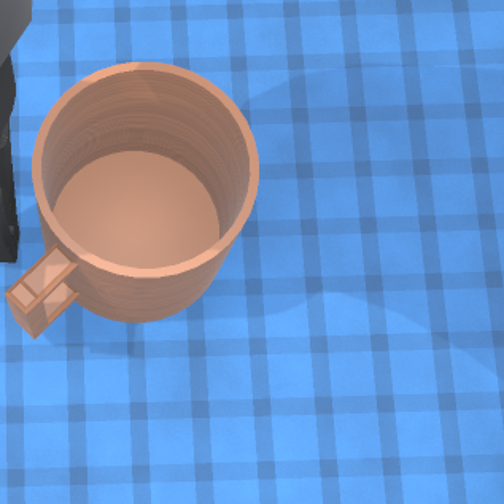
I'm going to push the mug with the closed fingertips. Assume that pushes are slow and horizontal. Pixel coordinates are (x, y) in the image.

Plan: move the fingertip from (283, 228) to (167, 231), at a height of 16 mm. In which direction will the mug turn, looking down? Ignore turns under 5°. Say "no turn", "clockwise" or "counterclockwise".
no turn
